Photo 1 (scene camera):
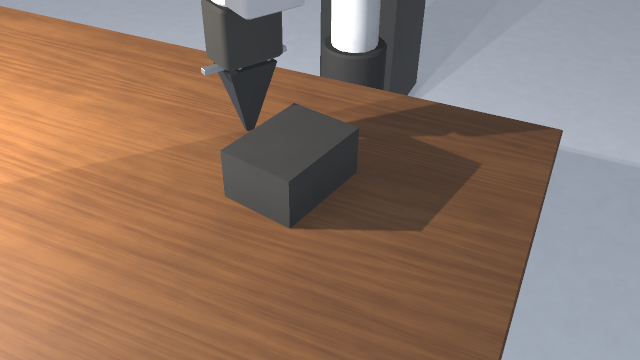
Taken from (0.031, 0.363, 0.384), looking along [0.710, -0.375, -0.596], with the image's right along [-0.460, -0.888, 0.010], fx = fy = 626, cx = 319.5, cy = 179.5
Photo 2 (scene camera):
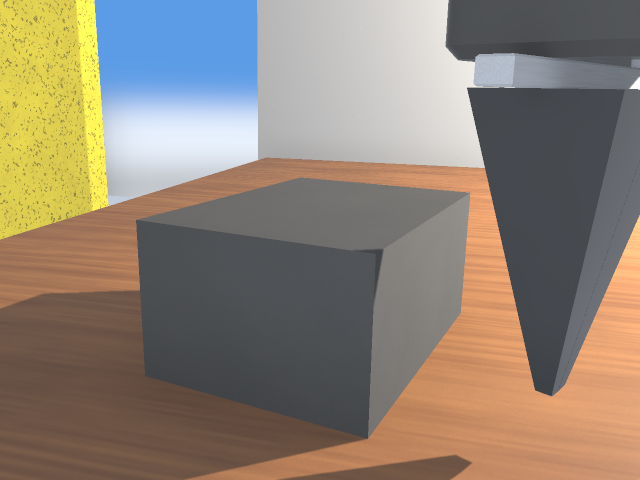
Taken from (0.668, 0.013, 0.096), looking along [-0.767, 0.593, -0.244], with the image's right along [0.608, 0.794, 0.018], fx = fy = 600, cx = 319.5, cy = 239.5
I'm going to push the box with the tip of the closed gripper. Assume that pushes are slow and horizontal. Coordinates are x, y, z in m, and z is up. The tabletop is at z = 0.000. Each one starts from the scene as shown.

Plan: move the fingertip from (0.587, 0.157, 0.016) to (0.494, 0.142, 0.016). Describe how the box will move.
It slides, and turns clockwise by about 20° (seen from above).

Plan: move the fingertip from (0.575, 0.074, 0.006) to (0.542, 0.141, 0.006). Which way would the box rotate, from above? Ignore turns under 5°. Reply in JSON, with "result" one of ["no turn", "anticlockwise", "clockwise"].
{"result": "anticlockwise"}

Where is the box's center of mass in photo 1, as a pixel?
(292, 161)
